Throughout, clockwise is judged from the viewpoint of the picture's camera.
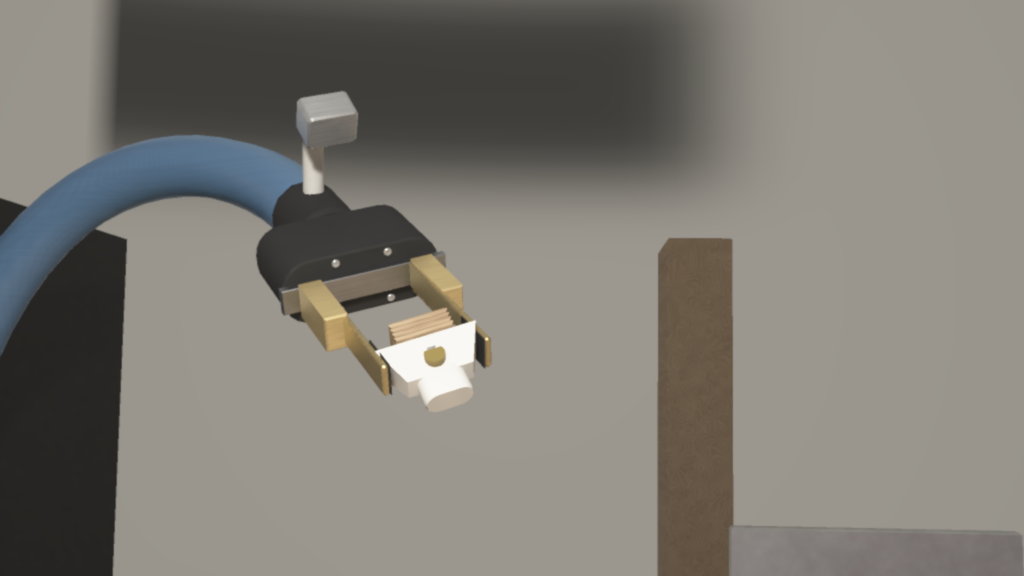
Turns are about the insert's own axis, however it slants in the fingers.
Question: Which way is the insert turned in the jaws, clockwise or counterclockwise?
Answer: Counterclockwise

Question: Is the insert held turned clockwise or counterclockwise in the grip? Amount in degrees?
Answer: Counterclockwise, 8°
